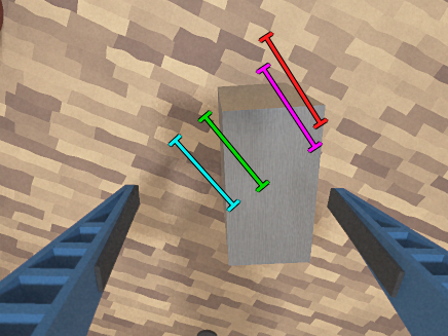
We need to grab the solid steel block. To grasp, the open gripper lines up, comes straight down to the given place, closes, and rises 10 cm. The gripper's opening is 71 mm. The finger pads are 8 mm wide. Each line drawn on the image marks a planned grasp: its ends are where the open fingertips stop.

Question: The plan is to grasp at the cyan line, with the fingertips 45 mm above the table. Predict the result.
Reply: A finger hits the solid steel block on the way in.
